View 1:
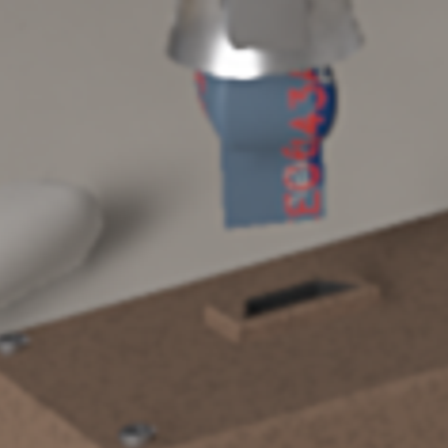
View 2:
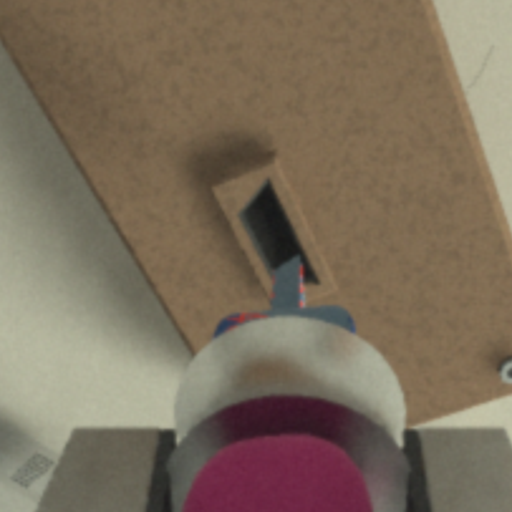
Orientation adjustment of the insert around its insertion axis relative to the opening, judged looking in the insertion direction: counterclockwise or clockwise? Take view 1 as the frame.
counterclockwise

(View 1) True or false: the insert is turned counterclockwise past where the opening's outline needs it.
False

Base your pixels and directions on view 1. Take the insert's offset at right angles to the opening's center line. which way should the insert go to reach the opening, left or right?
right

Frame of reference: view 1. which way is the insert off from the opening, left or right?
left

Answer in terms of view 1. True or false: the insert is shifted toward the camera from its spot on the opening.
True

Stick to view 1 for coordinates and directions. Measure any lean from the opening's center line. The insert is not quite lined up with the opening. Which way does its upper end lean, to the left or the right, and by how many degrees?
To the right, 2.2°
